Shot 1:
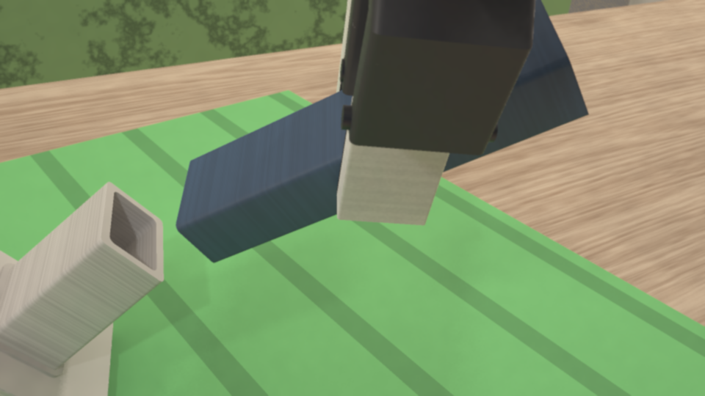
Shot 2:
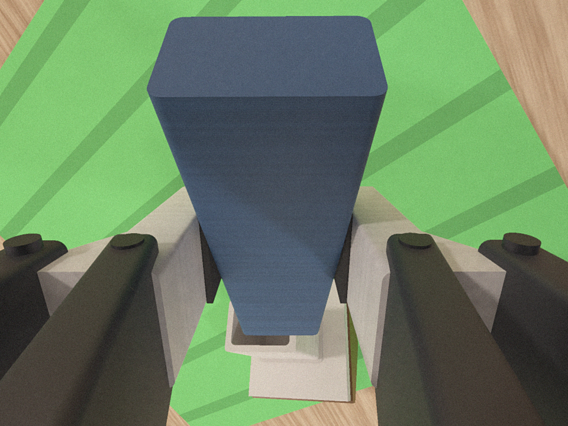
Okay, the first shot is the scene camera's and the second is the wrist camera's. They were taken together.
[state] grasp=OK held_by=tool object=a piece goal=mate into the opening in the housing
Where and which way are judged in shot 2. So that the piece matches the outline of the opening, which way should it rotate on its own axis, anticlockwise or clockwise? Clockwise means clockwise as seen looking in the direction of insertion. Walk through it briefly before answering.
Across its tip, its midline runs from (243, 311) to (317, 311)
Matched to the opening, that would run from (244, 309) to (317, 313)
So it's rolled about 3° anticlockwise
=> clockwise

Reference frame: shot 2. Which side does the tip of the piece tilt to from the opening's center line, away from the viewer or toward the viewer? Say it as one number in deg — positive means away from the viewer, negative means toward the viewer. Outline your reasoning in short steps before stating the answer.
Tip at (280, 311)
50 mm back along its center line: (277, 249)
If it were straight, that would be at (218, 275)
The difference has a component of 36.5 px toward the viewer
At about 3.45 px/mm, that's 36.5 / 3.45 = 10.6 mm
Its tail end leans asin(10.6 / 50) = 12° that way, so its tip points away from the viewer
=> 12

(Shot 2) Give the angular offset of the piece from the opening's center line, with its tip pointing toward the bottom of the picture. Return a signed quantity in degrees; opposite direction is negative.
14

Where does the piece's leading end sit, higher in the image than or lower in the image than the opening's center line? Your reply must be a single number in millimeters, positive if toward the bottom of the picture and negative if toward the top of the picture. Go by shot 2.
-8.2

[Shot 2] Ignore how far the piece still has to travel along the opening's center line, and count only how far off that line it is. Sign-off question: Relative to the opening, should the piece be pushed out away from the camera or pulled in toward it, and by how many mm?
Out away from the camera, 16.8 mm

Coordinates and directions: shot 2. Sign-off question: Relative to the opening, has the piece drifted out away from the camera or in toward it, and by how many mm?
In toward the camera, 16.8 mm
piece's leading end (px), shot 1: (202, 210)
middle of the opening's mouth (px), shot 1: (134, 229)
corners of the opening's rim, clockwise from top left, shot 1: (114, 189), (156, 221), (156, 272), (109, 240)
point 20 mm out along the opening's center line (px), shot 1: (181, 190)
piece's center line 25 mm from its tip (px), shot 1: (277, 178)
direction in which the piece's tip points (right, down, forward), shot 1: [-0.88, 0.35, 0.32]
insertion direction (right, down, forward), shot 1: [-0.77, 0.62, 0.17]
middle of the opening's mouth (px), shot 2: (260, 324)
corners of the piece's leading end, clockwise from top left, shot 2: (245, 289), (316, 289), (319, 335), (242, 335)
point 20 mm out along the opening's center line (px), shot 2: (242, 317)
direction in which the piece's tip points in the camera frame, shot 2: [0.01, 0.55, 0.83]
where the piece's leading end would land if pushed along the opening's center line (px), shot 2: (299, 322)
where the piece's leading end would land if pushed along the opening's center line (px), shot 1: (134, 267)
